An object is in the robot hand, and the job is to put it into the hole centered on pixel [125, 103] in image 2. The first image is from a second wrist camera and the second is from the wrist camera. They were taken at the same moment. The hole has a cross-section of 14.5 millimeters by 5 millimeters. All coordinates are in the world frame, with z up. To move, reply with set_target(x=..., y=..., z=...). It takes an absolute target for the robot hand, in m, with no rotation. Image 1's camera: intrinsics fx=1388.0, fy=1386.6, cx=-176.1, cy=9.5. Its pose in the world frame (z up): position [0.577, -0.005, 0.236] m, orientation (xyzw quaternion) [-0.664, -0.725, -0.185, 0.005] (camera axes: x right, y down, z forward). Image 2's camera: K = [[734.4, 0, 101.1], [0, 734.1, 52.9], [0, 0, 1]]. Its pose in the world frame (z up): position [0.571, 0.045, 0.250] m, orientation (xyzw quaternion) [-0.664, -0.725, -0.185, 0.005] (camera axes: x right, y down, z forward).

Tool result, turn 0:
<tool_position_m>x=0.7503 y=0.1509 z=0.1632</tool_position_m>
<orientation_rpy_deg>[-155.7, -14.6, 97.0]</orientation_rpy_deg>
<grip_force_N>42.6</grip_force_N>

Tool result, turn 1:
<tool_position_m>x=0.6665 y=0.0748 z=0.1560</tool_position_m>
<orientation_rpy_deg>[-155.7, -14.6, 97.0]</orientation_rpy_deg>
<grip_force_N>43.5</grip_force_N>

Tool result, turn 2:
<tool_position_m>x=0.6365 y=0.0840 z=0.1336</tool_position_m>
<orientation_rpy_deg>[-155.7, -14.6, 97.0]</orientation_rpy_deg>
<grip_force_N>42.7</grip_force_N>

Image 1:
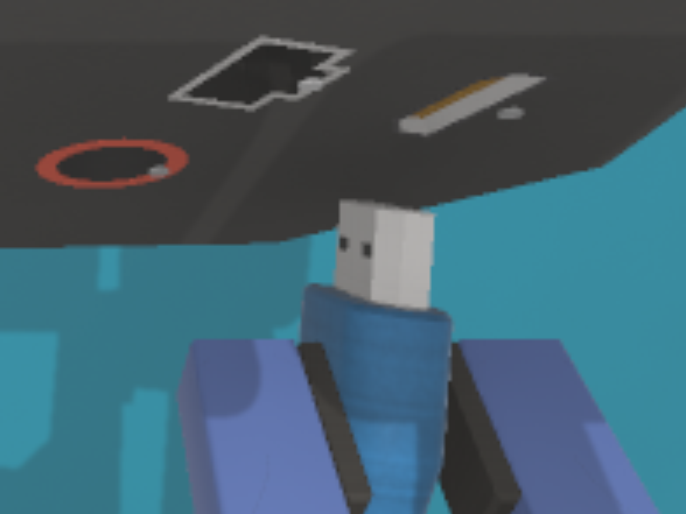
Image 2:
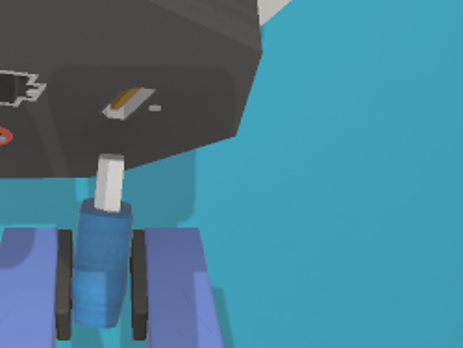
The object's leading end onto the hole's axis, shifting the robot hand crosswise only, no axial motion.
set_target(x=0.6265, y=0.0818, z=0.1456)
